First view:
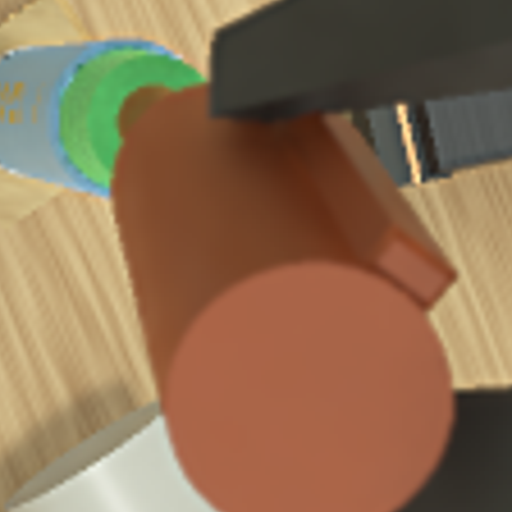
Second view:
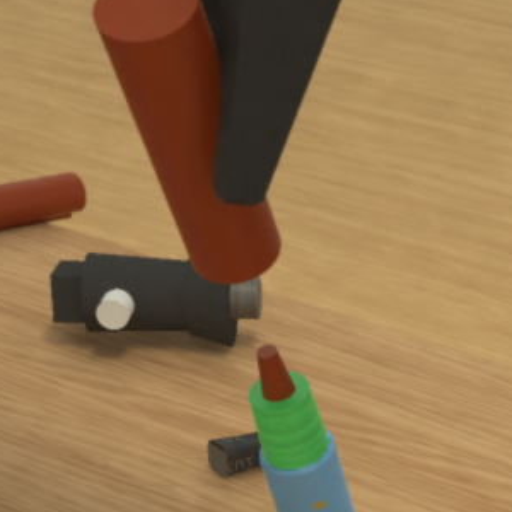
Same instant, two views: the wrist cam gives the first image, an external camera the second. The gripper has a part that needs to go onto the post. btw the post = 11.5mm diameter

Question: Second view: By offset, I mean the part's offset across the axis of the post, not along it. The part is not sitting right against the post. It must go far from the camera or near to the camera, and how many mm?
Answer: Far from the camera, by 4.0 mm.
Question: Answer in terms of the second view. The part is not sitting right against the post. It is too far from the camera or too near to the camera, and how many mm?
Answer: Too near to the camera, by 4.0 mm.
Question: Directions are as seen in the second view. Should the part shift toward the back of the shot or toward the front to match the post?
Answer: Toward the back
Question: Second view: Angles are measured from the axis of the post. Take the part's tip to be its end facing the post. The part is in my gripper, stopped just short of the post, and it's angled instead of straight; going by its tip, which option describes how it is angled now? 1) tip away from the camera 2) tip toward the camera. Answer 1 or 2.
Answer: 1
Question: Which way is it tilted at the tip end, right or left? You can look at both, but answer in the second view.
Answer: right
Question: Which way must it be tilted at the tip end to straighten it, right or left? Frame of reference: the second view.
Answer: left
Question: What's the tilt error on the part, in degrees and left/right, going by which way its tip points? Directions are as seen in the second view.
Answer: 2° right
